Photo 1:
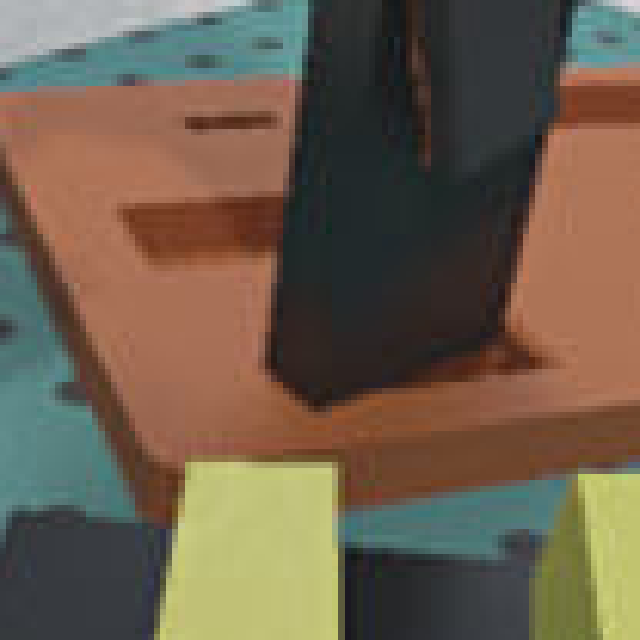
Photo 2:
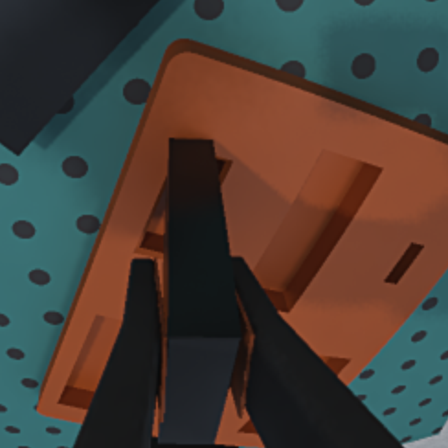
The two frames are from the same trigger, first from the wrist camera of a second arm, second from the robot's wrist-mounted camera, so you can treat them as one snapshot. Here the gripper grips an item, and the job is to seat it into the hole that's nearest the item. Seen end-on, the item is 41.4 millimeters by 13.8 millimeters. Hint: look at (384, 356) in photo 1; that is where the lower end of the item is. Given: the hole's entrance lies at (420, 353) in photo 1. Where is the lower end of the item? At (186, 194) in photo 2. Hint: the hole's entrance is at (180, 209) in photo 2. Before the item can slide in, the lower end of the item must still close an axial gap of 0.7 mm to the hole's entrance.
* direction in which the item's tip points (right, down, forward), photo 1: [-0.11, 0.82, 0.57]

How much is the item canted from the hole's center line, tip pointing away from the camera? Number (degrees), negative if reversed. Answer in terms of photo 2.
+1

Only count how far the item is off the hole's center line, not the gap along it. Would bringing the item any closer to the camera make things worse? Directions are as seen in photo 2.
Yes
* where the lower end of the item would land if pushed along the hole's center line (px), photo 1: (384, 360)
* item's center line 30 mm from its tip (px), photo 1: (414, 198)

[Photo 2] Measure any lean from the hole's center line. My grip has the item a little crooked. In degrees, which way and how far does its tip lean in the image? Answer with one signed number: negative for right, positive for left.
-2°
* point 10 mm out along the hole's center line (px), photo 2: (182, 228)

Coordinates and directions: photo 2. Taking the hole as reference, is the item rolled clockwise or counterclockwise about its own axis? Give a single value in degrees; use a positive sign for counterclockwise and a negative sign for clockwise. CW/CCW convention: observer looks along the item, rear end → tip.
+18

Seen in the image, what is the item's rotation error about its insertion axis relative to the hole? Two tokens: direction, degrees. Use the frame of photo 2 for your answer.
anticlockwise 18
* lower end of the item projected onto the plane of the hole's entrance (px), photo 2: (186, 193)
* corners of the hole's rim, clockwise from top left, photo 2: (182, 150), (226, 163), (179, 260), (139, 250)
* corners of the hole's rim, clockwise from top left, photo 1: (285, 343), (509, 317), (551, 363), (319, 393)
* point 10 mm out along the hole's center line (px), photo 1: (429, 302)

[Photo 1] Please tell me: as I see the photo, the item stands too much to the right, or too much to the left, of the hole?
Too much to the left

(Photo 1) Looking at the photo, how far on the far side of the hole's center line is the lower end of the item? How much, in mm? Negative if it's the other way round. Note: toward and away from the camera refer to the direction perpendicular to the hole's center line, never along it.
-4.0

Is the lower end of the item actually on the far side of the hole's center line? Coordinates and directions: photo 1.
no
